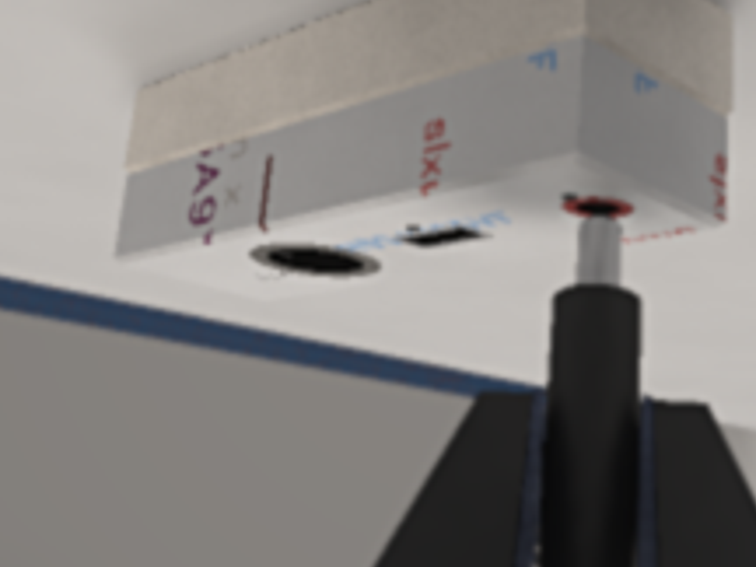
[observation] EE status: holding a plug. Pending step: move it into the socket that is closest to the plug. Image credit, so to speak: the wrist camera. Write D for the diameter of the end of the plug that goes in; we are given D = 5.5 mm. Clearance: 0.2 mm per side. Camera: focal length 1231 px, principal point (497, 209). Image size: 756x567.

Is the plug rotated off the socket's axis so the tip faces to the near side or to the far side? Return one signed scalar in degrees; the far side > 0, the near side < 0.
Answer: 11
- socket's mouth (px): (598, 207)
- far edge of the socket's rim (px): (597, 214)
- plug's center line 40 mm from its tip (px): (586, 541)
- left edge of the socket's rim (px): (574, 206)
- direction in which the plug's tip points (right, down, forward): [0.08, -0.88, 0.46]
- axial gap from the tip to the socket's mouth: 0.0022 m
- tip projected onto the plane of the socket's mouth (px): (601, 204)
